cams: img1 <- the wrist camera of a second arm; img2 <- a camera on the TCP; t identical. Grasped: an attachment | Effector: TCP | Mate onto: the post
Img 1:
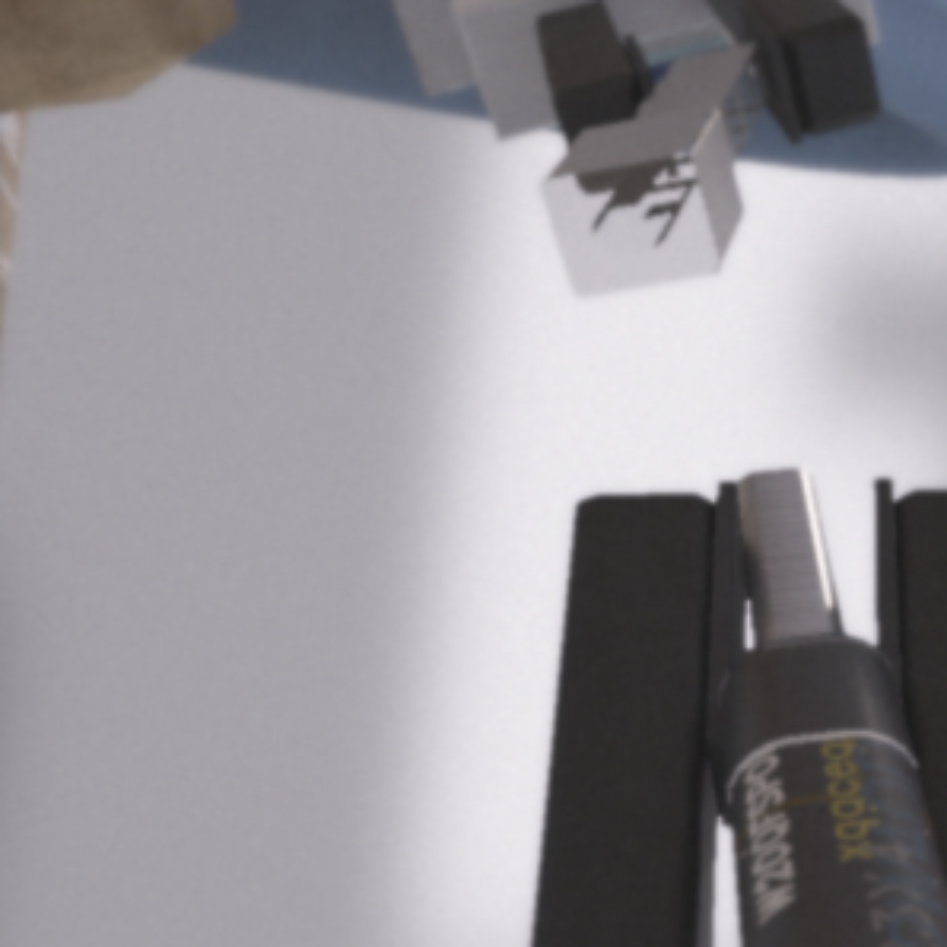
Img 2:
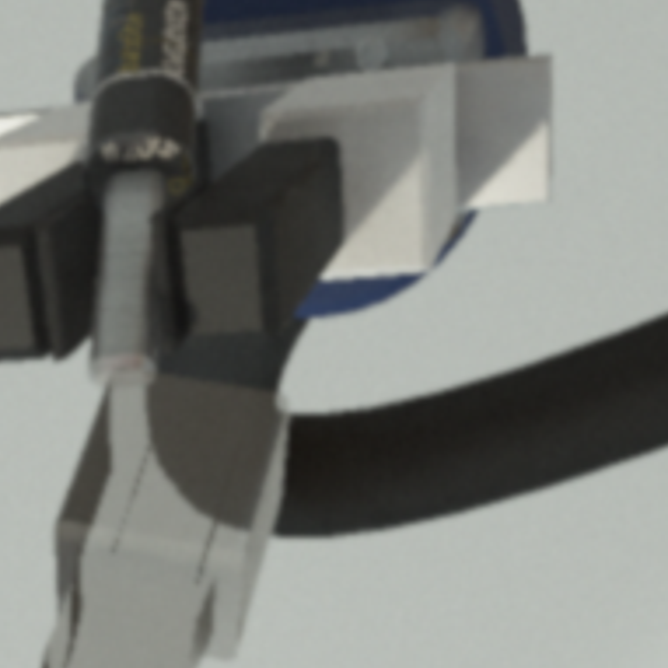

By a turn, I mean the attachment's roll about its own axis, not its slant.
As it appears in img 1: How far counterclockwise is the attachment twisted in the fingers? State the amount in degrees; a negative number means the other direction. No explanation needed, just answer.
0
